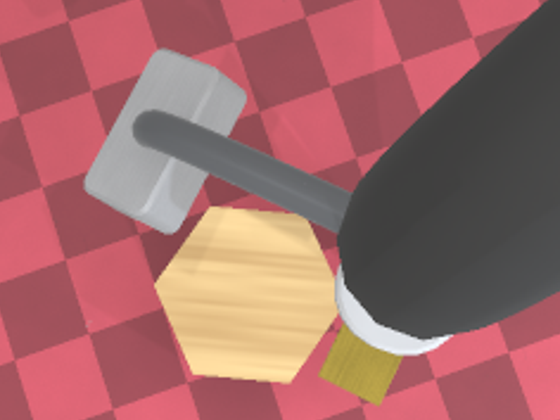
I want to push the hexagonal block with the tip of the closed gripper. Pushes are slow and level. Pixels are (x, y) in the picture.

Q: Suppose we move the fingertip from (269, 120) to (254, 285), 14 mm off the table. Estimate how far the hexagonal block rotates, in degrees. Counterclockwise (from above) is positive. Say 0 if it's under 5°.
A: 0

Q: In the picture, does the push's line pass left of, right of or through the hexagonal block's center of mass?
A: Through it

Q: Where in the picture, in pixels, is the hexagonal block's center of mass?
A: (252, 295)

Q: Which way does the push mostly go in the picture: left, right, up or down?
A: down
